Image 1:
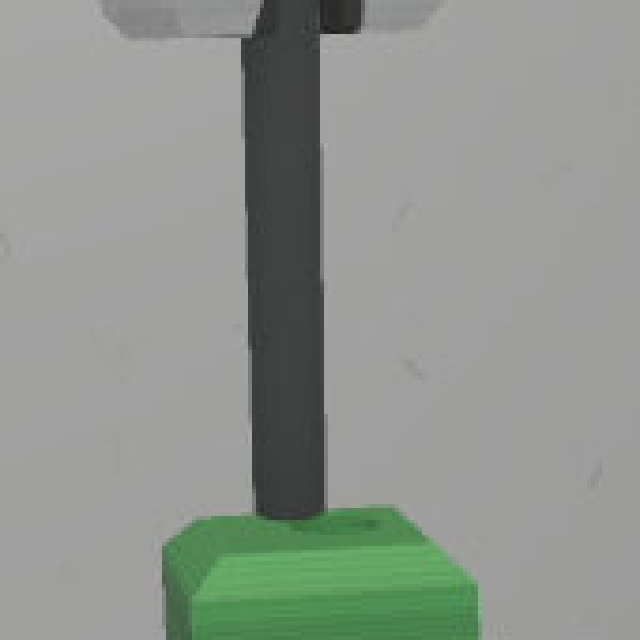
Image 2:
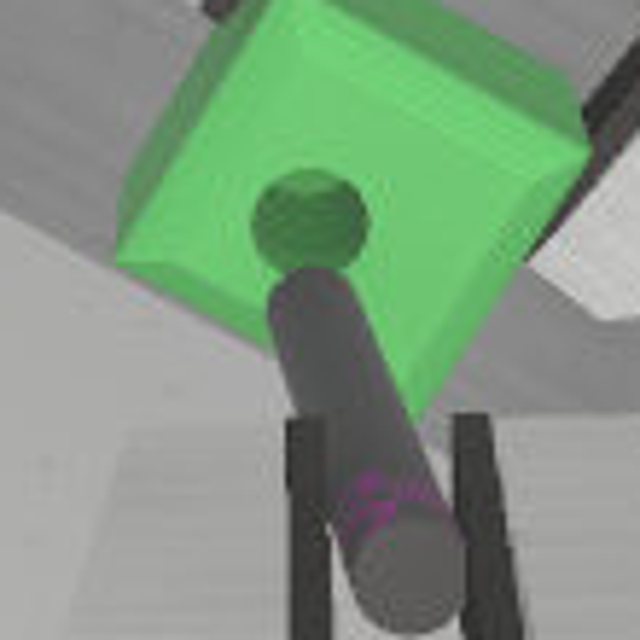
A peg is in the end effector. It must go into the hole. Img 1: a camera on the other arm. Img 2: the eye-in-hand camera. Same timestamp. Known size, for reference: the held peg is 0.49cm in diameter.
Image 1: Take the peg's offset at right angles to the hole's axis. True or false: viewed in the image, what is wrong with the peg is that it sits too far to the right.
False

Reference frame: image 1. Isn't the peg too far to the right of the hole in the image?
No

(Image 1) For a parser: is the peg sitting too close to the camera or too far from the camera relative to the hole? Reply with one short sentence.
It is too far from the camera.

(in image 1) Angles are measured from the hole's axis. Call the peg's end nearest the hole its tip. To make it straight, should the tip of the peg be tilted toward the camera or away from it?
The tip should be tilted 7.7° toward the camera.

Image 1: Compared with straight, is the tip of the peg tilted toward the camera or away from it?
The tip is tilted 7.7° away from the camera.

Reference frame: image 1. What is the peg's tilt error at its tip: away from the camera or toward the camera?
The tip is off by 7.7° away from the camera.
